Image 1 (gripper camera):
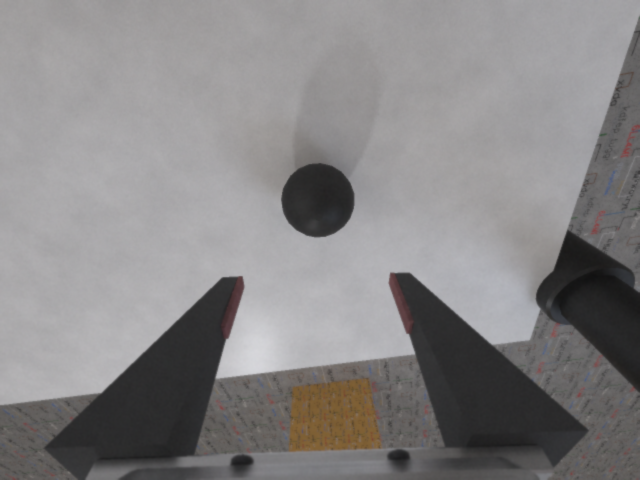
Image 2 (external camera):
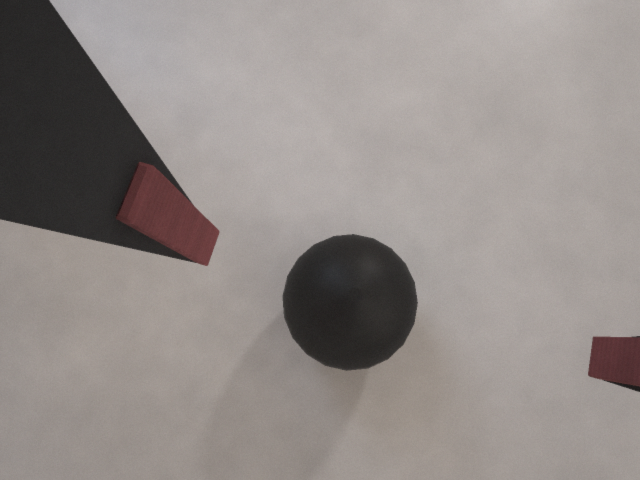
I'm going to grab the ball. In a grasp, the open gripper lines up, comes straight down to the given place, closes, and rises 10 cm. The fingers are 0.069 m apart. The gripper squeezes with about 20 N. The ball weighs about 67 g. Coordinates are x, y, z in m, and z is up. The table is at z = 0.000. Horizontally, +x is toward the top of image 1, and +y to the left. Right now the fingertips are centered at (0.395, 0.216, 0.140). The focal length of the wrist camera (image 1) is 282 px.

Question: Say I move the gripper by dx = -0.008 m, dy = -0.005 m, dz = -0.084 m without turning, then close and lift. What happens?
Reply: It slips out of the fingers as they lift.

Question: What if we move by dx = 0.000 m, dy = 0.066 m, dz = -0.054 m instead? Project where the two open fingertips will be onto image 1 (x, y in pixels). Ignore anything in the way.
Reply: (156, 228) and (265, 225)

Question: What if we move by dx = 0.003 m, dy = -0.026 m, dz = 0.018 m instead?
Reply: (296, 301) and (460, 297)
